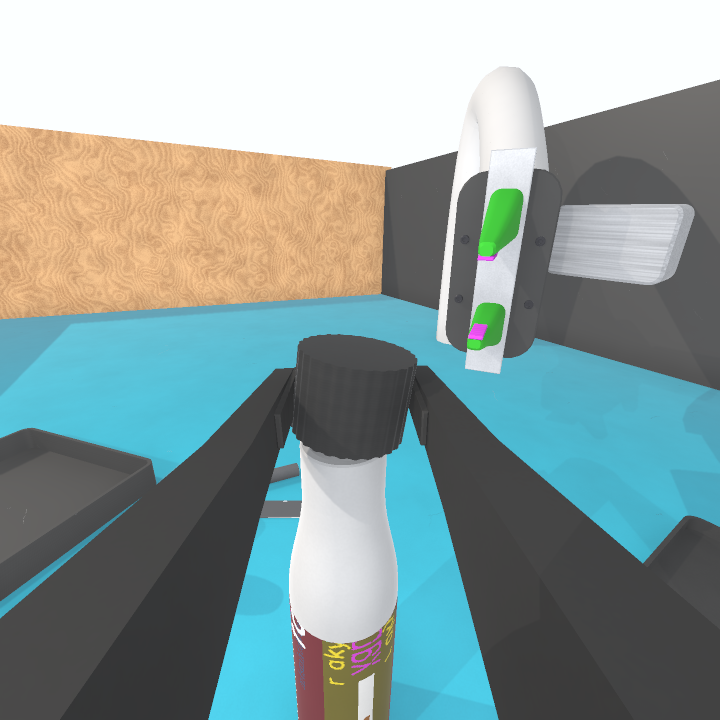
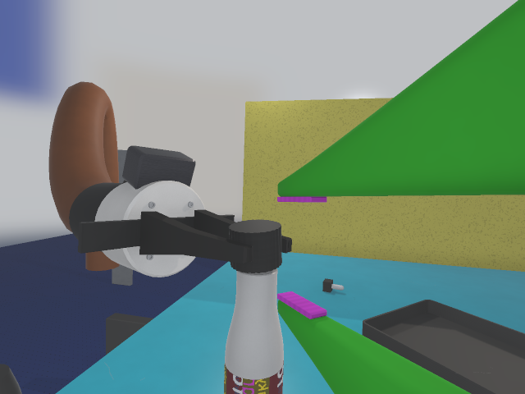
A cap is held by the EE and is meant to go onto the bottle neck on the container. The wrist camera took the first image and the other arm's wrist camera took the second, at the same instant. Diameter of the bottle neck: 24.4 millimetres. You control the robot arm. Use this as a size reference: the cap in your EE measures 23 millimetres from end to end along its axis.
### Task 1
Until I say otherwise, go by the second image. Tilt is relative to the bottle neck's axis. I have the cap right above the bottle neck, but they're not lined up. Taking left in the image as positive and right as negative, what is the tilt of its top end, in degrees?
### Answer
4°

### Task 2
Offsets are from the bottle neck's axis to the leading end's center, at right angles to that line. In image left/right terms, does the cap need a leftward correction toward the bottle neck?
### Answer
No

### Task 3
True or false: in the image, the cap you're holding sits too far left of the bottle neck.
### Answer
True

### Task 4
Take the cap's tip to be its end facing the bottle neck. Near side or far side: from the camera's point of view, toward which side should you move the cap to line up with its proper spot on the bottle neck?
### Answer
Far side

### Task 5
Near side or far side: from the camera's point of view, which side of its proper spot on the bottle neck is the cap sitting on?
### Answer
Near side

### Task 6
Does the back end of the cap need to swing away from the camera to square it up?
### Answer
Yes

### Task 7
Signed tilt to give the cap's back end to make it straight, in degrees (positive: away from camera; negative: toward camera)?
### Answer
+6°
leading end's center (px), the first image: (347, 428)
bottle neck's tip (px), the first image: (343, 440)
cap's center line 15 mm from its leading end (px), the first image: (354, 377)
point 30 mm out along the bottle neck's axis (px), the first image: (343, 336)
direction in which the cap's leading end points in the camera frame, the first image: [-0.13, 0.94, 0.32]
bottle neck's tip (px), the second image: (257, 268)
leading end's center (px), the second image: (256, 262)
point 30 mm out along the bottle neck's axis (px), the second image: (258, 218)
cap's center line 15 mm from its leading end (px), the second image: (255, 238)
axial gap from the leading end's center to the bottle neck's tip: 3.8 mm
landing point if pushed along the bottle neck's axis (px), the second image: (256, 269)
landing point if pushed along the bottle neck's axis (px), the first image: (347, 440)
